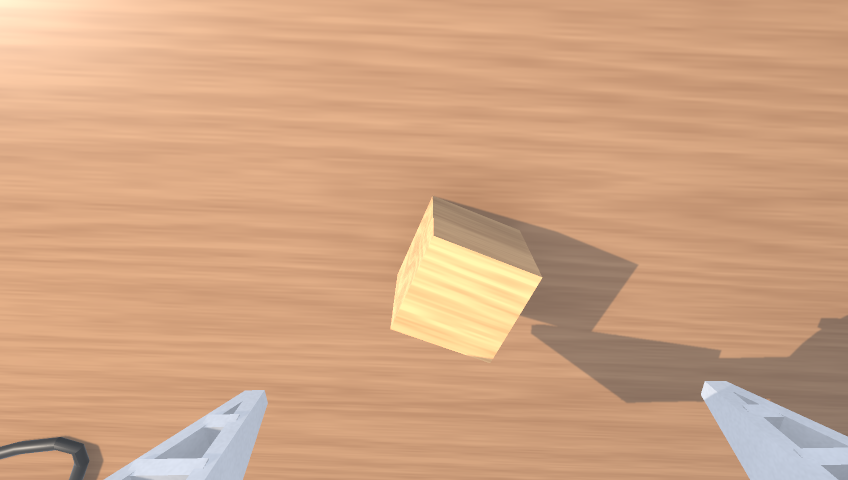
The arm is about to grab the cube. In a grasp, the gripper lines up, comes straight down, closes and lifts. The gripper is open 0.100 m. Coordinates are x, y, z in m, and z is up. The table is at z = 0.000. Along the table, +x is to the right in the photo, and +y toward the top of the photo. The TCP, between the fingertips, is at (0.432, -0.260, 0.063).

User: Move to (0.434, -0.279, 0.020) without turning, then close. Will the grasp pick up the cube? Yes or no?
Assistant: No

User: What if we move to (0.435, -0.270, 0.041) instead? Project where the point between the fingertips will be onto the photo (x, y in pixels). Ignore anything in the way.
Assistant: (483, 362)
